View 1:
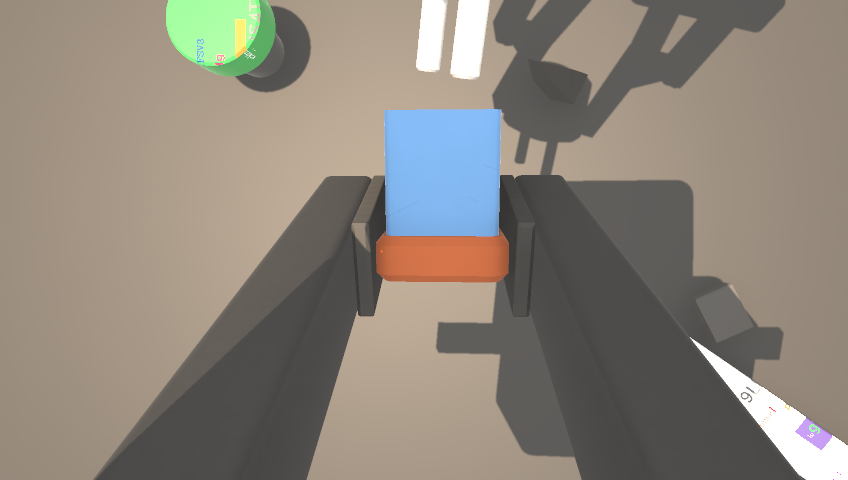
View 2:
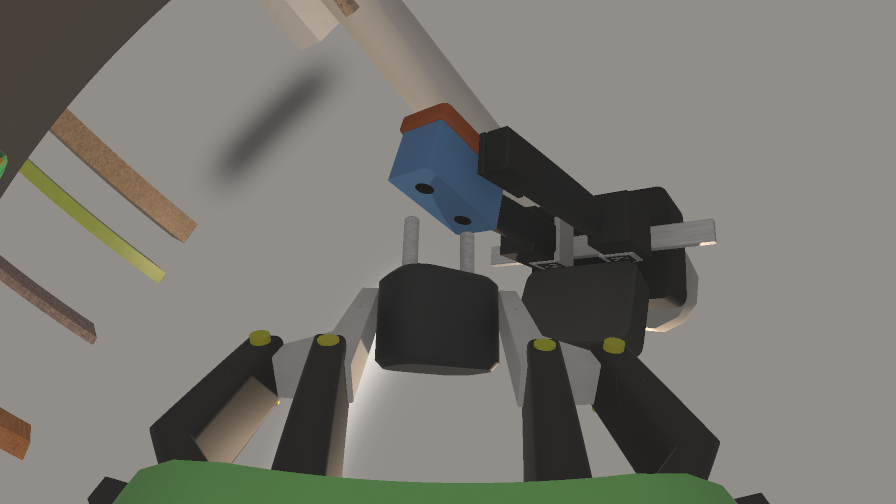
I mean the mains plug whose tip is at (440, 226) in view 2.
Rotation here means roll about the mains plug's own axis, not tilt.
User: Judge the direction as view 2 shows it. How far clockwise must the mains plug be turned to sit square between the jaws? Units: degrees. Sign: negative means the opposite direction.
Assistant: -31
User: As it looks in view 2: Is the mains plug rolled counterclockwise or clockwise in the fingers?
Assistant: clockwise
